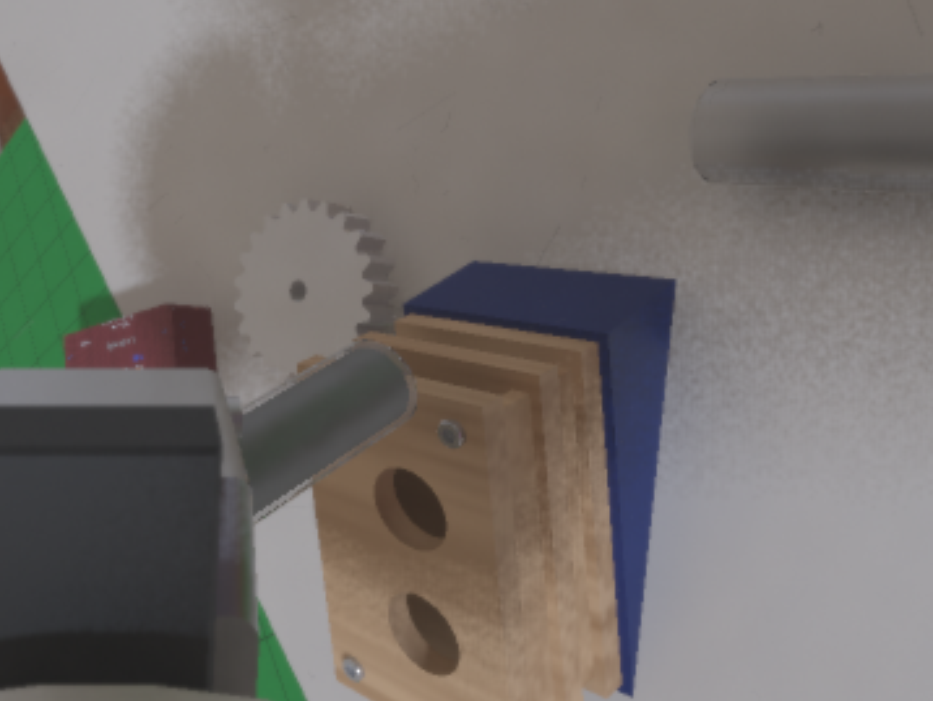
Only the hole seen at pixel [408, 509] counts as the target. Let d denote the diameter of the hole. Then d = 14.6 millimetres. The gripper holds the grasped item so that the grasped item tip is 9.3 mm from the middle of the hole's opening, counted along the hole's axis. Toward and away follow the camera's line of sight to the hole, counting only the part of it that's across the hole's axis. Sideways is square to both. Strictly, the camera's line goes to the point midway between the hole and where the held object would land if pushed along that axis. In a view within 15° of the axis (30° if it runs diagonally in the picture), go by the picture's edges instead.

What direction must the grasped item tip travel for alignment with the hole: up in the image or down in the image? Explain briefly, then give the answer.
Tip at [383, 379], hole at [408, 509]
Gap along the axis ≈ 9.3 mm
Pushed straight in, it lands at [420, 361]
Its miss has a component of 124.0 px up in the image
Scale that way ≈ 6.48 px/mm
Offset = 124.0 / 6.48 = 19.1 mm
So: down

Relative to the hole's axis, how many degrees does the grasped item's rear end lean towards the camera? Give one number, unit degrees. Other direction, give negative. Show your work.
If it were straight, the grasped item would be seen about 45° from end-on
It's seen about 49° from end-on
Its rear end leans 49 - 45 = 4° away from the camera, so its tip points towards the camera
So: -4

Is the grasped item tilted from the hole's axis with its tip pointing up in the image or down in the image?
up

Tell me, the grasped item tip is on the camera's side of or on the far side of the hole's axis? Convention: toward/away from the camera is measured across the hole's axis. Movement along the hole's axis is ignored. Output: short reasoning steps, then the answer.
Tip at [383, 379], hole at [408, 509]
Gap along the axis ≈ 9.3 mm
Pushed straight in, it lands at [420, 361]
Its miss has a component of 88.4 px towards the camera
Scale that way ≈ 4.37 px/mm
Offset = 88.4 / 4.37 = 20.2 mm
So: camera's side
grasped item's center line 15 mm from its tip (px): [316, 421]
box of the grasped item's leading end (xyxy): [350, 341, 417, 417]
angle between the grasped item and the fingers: 54 degrees
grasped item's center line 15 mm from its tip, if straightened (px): [316, 411]
